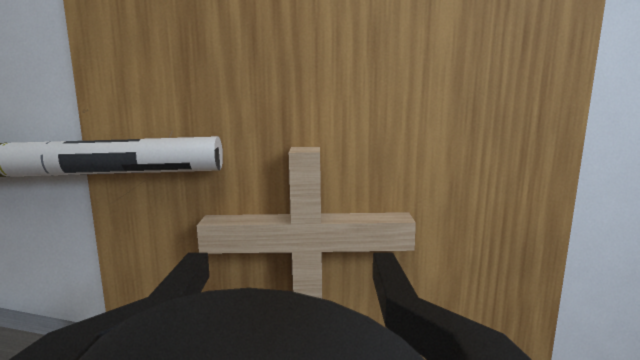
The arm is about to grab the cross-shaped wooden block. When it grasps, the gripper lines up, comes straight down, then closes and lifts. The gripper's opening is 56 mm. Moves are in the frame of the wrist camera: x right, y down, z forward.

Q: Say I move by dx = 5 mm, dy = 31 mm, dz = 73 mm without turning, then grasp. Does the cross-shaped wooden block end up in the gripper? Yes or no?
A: Yes
